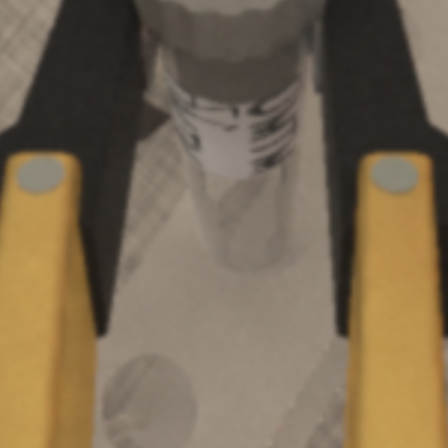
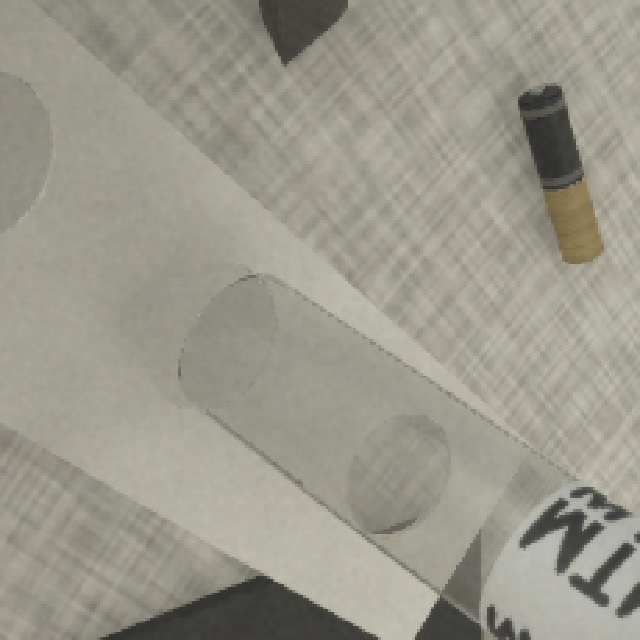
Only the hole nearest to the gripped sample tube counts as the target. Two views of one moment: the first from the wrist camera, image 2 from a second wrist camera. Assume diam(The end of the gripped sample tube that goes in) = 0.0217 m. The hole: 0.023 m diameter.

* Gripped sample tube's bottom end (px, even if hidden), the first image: (246, 224)
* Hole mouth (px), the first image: (262, 223)
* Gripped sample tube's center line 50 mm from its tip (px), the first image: (241, 137)
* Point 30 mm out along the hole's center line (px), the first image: (220, 214)
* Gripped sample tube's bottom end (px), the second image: (234, 340)
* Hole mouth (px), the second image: (212, 337)
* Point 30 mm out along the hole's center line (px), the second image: (312, 383)
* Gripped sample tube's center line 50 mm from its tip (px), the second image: (484, 520)
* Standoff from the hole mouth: 8.3 mm
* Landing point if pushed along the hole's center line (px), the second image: (209, 329)
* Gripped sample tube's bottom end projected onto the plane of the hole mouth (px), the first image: (257, 226)

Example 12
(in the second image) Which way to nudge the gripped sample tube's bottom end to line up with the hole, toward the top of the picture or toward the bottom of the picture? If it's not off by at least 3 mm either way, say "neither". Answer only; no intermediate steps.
neither

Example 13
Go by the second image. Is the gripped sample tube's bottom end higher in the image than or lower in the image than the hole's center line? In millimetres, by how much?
Higher, 0.9 mm

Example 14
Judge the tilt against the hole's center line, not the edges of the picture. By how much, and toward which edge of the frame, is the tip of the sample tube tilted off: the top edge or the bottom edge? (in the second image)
8° toward the top edge

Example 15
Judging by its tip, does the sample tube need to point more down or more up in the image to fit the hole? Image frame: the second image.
down

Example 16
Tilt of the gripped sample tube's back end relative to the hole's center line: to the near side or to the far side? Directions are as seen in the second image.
Far side

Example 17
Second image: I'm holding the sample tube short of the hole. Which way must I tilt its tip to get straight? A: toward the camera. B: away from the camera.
B

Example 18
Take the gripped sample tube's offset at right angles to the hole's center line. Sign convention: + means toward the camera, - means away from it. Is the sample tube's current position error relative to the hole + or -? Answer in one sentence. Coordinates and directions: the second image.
The error is +.

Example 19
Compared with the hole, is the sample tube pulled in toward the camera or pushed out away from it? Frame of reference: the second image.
Pulled in
